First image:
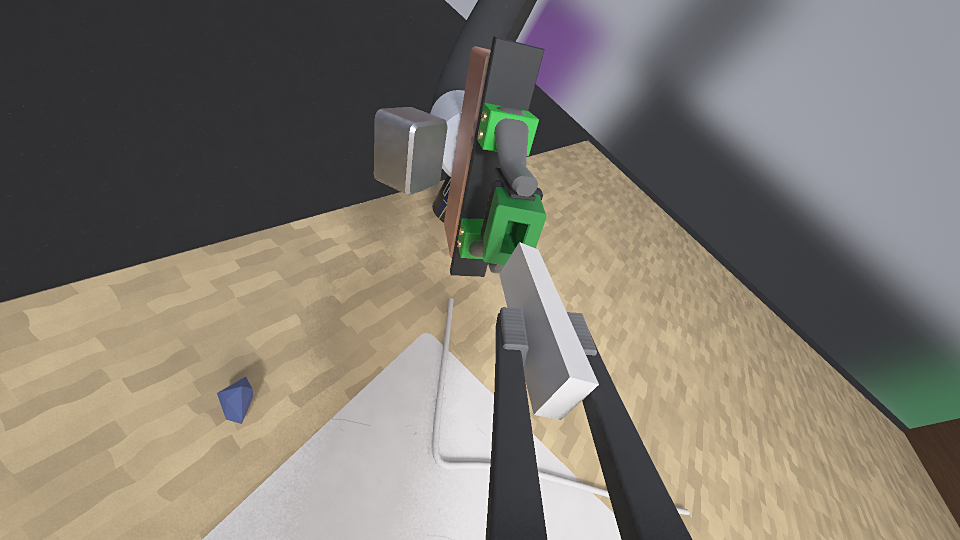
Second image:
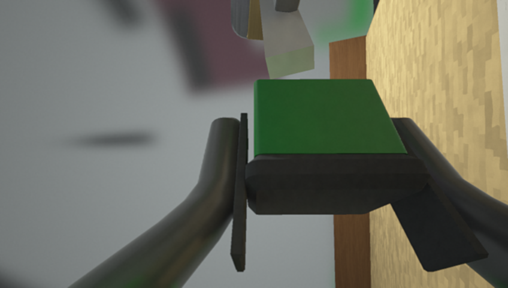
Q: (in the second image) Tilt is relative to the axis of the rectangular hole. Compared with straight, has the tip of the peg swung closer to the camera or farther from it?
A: closer
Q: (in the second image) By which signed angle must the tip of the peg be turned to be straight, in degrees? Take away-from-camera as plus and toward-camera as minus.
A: +6°
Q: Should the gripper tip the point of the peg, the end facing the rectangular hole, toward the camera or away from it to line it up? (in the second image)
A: Away from it
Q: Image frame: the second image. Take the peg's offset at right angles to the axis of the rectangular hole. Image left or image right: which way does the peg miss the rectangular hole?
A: Image left
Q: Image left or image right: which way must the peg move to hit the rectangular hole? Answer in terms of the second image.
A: Image right
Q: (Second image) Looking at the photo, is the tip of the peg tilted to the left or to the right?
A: To the right.
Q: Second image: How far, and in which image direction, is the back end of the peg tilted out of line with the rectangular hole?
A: 3° to the left
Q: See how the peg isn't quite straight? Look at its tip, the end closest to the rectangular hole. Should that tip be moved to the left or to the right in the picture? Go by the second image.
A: Left
